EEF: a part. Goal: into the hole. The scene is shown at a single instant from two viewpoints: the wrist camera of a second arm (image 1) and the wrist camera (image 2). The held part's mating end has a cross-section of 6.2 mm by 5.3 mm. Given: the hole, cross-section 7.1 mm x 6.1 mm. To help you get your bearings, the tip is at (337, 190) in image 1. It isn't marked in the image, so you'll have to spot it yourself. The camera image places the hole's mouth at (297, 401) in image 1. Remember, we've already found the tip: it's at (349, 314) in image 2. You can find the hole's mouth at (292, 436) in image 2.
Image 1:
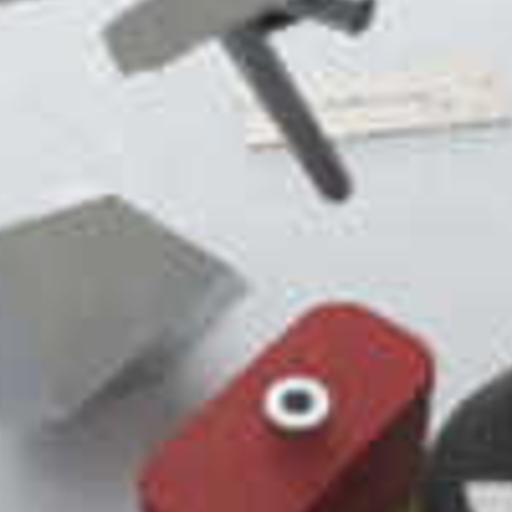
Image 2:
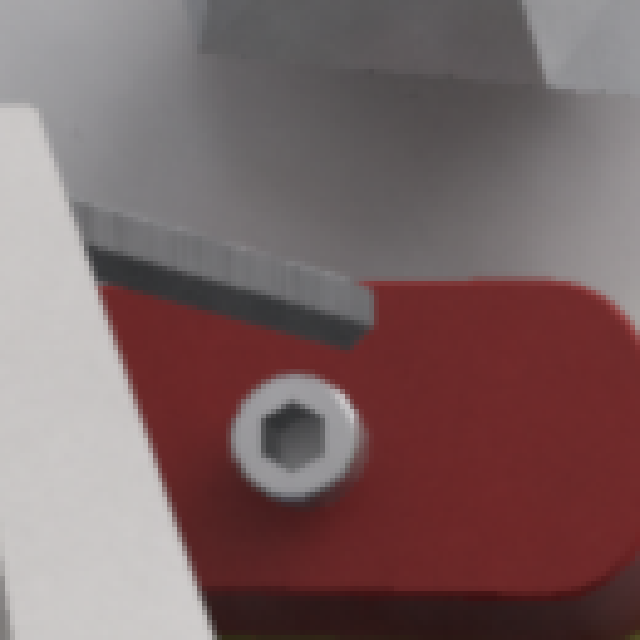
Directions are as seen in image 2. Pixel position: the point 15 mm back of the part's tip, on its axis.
(226, 279)
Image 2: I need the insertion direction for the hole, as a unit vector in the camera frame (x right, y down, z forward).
[0.38, 0.30, 0.87]
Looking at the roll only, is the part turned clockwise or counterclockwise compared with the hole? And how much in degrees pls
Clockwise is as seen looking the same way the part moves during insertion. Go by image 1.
4 degrees counterclockwise
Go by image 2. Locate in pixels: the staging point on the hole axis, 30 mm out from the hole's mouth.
(219, 370)
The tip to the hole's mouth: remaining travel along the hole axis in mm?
42 mm
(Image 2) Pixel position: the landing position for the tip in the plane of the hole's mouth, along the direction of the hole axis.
(435, 415)
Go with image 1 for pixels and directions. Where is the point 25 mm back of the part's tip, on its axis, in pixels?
(297, 124)
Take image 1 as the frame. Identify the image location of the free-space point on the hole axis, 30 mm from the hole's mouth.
(298, 288)
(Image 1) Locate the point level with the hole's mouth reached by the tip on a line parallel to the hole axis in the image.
(332, 354)
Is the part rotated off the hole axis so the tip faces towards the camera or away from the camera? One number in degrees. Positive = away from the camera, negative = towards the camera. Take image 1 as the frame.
23
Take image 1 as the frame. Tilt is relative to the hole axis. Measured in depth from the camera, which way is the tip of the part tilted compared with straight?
Away from the camera
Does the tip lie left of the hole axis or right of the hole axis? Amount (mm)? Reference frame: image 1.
6 mm right
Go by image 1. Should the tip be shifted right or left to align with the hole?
left
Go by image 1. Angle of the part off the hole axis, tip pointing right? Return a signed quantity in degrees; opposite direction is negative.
15
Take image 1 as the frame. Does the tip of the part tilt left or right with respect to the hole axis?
right
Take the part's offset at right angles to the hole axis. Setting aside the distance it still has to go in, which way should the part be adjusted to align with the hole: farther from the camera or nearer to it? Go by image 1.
Nearer
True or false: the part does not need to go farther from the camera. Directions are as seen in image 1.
True
